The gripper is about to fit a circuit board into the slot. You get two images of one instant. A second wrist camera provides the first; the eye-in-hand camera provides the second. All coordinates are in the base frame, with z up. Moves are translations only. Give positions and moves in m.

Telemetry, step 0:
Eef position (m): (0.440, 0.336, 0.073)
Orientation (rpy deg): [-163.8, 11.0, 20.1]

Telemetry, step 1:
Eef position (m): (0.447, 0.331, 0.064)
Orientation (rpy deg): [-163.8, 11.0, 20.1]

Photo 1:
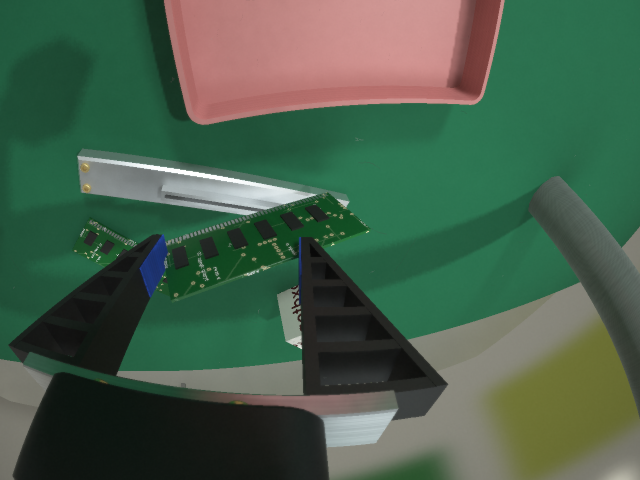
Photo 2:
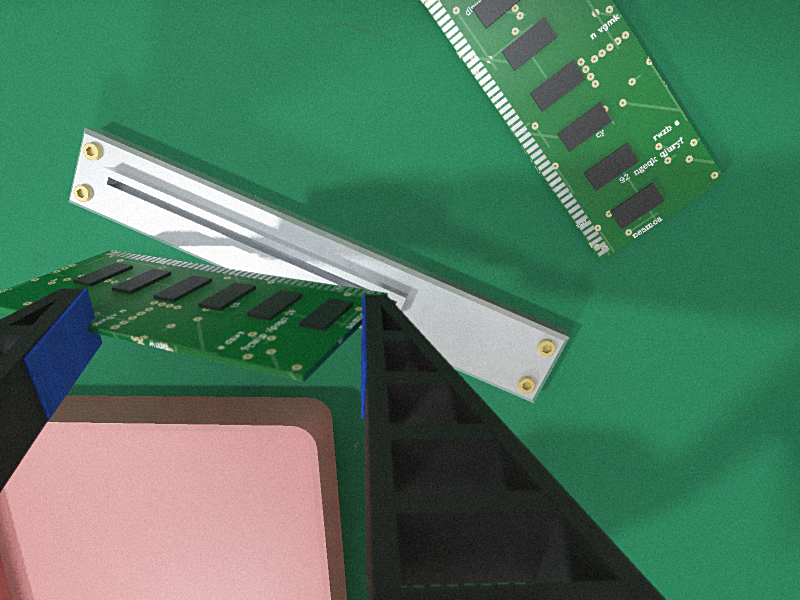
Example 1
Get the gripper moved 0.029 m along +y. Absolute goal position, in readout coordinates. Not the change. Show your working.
Now at (0.447, 0.331, 0.064)
Move by (0.000, 0.029, 0.000)
x: 0.447 + 0.000 = 0.447
y: 0.331 + 0.029 = 0.360
z: 0.064 + 0.000 = 0.064
So: (0.447, 0.360, 0.064)
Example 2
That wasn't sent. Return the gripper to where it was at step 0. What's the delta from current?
(-0.007, 0.005, 0.009)
